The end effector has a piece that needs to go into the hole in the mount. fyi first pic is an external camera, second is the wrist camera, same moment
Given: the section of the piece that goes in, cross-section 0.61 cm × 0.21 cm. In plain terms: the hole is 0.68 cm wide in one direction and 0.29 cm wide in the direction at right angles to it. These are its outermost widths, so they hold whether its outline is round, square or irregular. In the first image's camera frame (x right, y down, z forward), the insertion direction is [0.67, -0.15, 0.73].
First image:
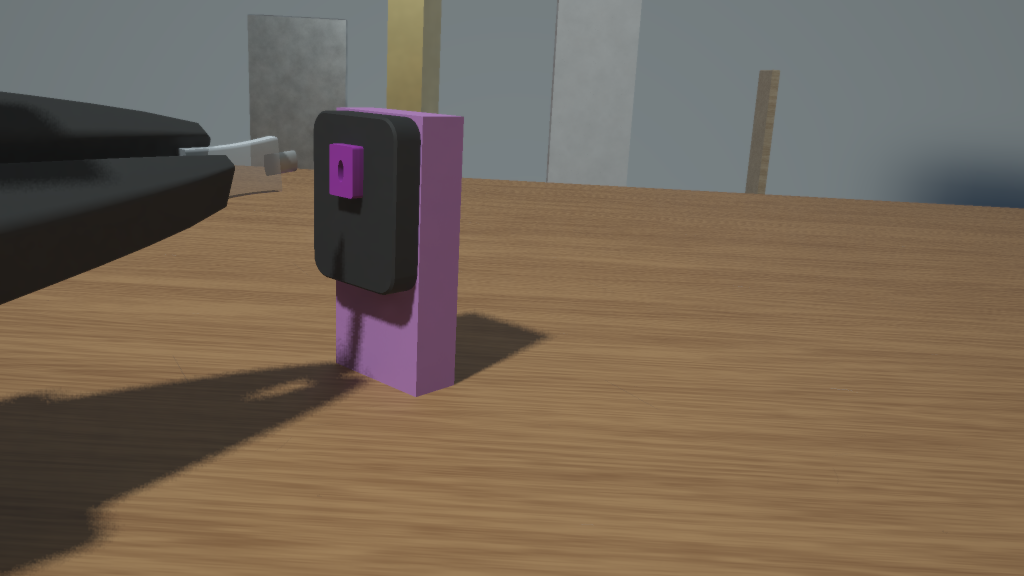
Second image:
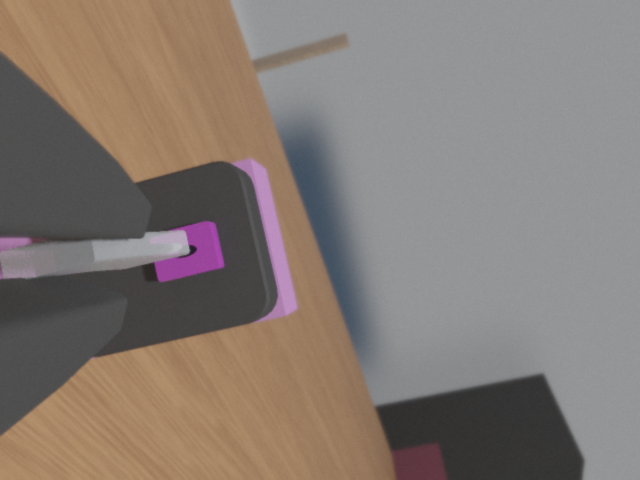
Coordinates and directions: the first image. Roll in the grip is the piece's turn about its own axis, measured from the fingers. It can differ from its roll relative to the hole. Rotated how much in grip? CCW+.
+27°
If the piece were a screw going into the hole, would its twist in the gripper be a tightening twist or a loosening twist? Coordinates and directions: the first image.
It would be a loosening twist of 27 degrees.
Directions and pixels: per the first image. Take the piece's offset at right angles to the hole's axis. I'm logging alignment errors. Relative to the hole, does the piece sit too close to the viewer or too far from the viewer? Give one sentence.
It sits too close to the viewer.
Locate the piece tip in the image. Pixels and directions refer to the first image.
(295, 160)
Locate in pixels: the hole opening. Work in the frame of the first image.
(340, 171)
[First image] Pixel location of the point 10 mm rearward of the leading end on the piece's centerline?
(265, 165)
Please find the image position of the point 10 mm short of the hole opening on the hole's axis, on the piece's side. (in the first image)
(312, 172)
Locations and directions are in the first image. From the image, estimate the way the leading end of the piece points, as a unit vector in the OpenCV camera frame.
[0.66, -0.25, 0.71]
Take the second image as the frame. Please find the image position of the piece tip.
(169, 248)
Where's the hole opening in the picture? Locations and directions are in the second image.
(183, 251)
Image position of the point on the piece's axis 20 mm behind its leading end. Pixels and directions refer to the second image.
(108, 252)
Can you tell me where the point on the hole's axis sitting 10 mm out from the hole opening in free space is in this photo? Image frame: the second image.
(165, 251)
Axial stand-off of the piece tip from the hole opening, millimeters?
16 mm
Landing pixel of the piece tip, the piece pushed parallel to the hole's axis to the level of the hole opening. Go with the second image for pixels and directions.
(198, 249)
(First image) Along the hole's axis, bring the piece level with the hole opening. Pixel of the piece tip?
(341, 158)
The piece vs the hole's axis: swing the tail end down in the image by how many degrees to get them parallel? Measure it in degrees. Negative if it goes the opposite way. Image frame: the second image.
-2
